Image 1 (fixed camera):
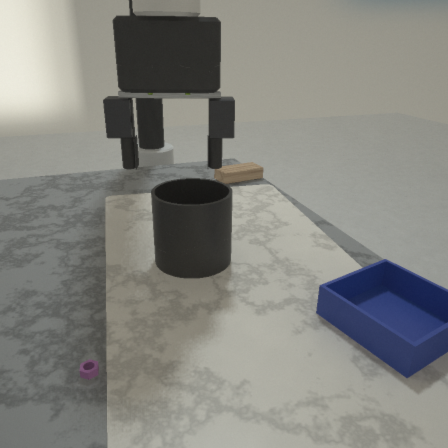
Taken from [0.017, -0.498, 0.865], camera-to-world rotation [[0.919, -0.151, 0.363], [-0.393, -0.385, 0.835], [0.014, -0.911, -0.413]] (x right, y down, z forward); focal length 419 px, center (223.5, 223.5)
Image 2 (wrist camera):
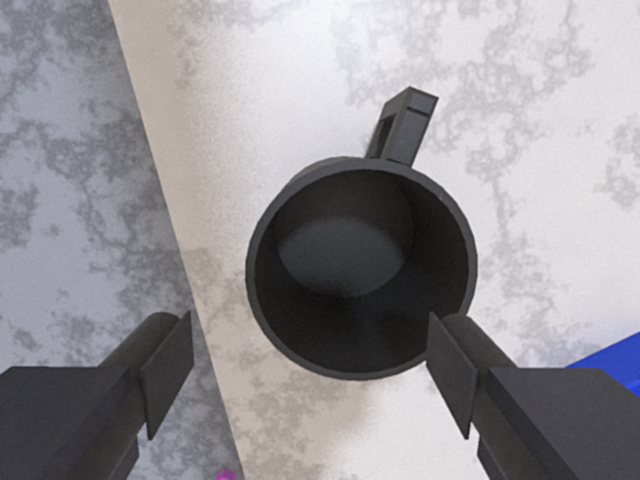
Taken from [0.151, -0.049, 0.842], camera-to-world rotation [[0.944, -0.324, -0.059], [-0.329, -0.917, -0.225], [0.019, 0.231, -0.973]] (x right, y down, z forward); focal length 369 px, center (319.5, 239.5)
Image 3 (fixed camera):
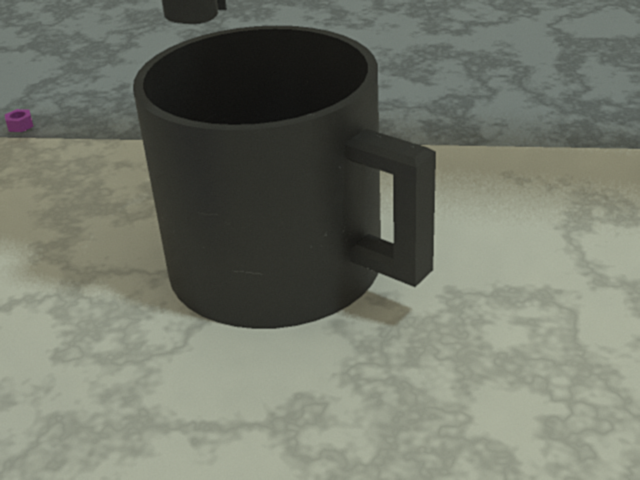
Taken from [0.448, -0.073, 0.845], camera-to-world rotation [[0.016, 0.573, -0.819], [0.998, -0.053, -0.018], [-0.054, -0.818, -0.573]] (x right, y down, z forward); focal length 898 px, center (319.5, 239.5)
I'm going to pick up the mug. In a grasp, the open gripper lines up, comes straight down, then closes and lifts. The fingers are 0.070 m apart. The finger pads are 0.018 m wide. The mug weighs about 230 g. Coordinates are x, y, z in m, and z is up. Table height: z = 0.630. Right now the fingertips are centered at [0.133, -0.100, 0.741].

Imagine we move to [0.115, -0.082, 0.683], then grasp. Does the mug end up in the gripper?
Yes

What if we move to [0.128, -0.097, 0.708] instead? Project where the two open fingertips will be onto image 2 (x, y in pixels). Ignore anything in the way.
[205, 292] and [387, 293]

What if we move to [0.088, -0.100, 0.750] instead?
[35, 402] and [285, 402]
